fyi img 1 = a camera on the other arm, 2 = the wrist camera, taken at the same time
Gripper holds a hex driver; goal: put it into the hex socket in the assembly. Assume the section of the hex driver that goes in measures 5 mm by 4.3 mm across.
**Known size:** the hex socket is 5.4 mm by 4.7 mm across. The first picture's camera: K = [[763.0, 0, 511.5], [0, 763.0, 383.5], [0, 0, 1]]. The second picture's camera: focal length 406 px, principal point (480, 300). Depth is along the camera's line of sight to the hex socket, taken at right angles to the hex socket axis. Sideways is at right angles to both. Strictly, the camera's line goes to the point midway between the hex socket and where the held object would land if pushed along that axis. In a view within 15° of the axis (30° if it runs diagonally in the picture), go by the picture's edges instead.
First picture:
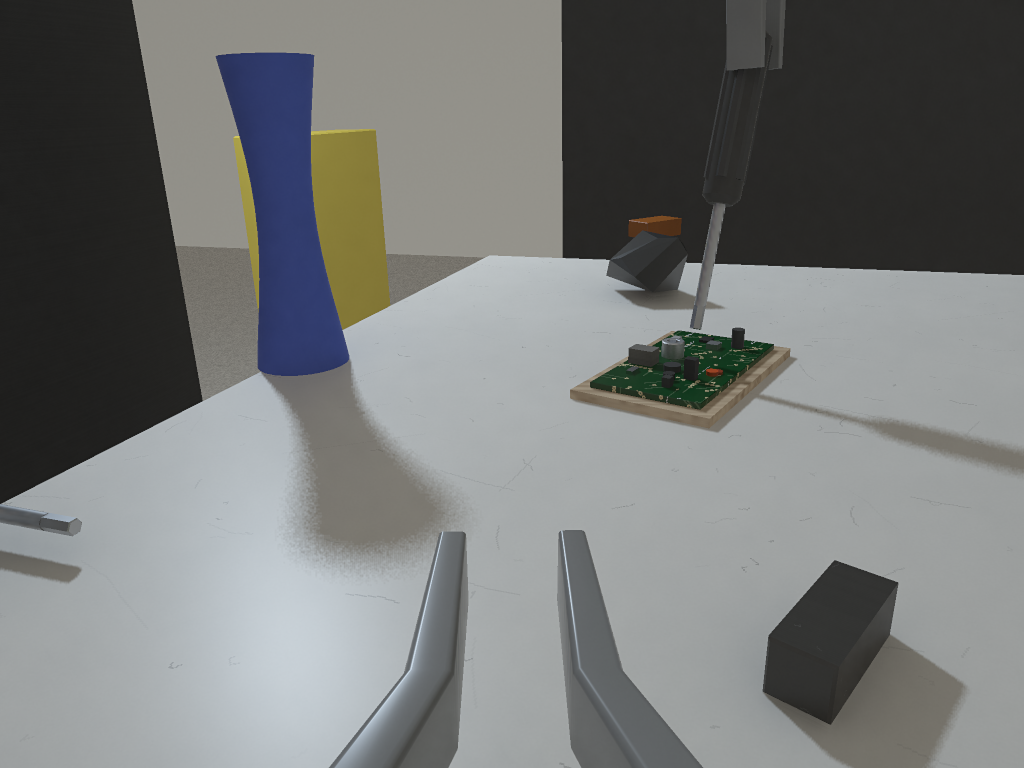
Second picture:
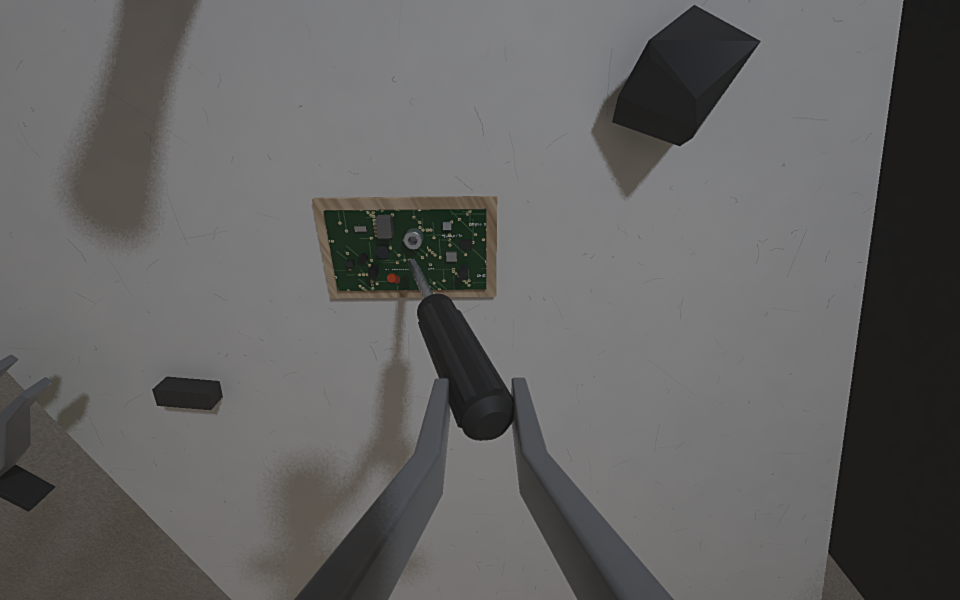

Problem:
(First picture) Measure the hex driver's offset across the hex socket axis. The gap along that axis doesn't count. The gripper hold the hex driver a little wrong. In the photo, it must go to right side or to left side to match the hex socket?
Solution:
Left side

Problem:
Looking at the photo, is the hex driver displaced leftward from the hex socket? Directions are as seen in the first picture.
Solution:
No

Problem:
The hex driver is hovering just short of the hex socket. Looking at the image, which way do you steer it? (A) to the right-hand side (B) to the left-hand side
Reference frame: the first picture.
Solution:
B

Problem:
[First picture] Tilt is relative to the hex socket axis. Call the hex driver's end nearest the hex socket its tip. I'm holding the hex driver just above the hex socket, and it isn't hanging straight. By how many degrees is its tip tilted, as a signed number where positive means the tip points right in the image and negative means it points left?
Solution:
-7.9°

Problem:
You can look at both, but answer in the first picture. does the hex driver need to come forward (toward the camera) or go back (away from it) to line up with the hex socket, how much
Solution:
back, 3.9 mm

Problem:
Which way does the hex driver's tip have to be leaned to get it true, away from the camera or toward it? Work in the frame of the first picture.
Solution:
Away

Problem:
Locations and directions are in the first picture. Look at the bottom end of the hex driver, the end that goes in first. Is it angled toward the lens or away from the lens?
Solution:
toward

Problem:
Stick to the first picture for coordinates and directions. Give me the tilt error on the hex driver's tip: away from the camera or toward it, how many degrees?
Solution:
Toward the camera, 16.4°
